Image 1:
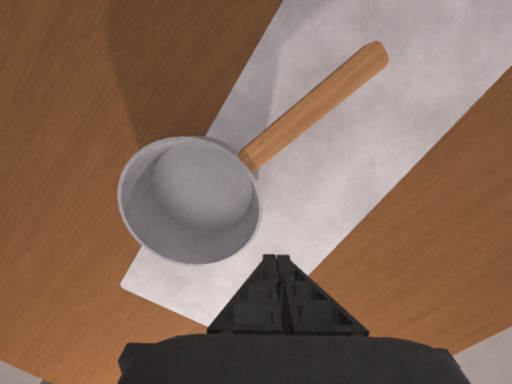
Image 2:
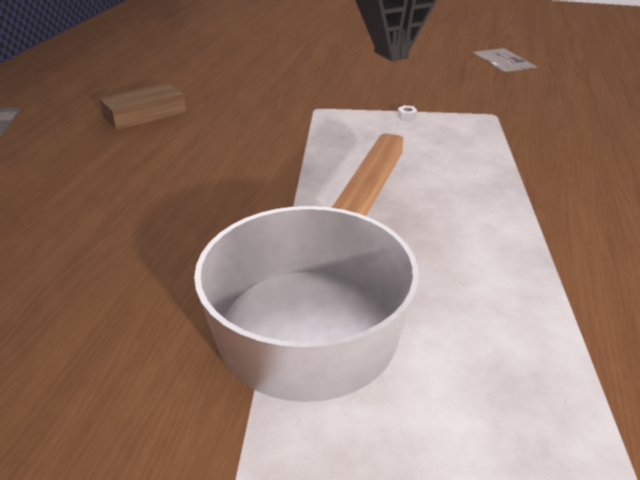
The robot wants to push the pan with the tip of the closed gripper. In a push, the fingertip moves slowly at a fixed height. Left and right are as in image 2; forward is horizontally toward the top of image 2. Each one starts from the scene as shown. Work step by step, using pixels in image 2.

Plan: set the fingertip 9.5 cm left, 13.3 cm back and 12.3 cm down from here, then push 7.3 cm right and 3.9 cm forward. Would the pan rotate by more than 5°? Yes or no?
Center of mass: (313, 297)
Path: (226, 358) to (355, 310)
Looking along the push, its line passes 5.1 cm right of the center of mass.
Pushing on the right turns it counterclockwise.
Answer: Yes

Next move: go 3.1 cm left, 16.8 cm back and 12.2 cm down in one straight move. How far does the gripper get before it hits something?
Path of the gripper's tip: (391, 55) to (344, 408)
Height above the table: 17.3 cm to 5.1 cm
Nothing is in the way.
Answer: All the way

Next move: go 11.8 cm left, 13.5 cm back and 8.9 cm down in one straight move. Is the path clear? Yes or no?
Path of the gripper's tip: (391, 55) to (174, 314)
Height above the table: 17.3 cm to 8.4 cm
Nothing is in the way.
Answer: Yes

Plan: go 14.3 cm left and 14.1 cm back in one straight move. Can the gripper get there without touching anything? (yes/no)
Path of the gripper's tip: (391, 55) to (81, 168)
Height above the table: 17.3 cm to 17.3 cm
Nothing is in the way.
Answer: yes
